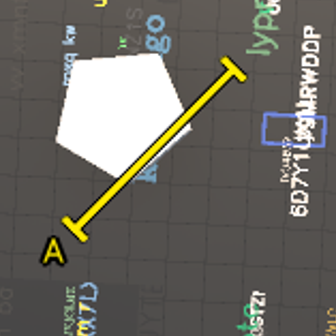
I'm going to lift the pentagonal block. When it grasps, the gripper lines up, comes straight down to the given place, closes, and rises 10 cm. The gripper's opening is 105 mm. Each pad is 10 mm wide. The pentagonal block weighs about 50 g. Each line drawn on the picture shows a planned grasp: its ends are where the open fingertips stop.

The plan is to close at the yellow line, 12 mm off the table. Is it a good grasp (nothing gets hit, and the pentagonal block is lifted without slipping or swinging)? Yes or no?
Yes
